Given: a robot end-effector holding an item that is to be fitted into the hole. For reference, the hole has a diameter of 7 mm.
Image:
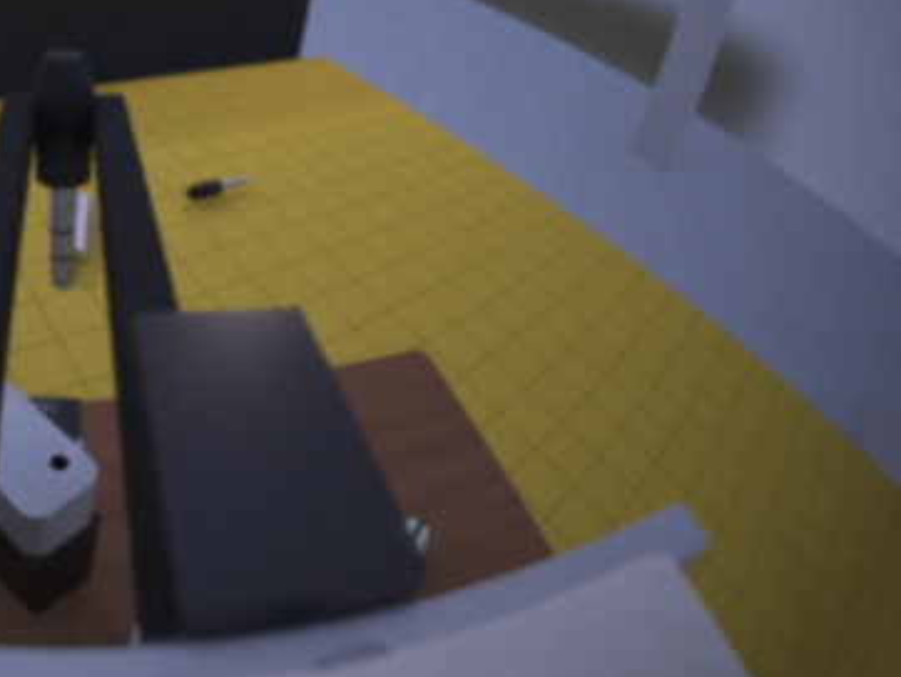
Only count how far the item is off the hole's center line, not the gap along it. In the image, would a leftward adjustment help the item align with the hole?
No
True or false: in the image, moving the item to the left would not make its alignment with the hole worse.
False
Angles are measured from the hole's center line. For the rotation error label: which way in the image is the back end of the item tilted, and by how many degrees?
Left, 2.5°
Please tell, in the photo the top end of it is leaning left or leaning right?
left
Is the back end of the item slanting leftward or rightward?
It slants leftward.
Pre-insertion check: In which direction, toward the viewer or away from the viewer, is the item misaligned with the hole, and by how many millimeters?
Away from the viewer, 3 mm
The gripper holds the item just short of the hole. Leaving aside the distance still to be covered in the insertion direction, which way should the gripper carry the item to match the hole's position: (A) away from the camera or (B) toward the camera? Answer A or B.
B
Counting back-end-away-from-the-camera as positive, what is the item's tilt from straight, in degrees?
8.8 degrees
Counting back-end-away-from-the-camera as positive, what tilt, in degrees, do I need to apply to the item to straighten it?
-8.8 degrees
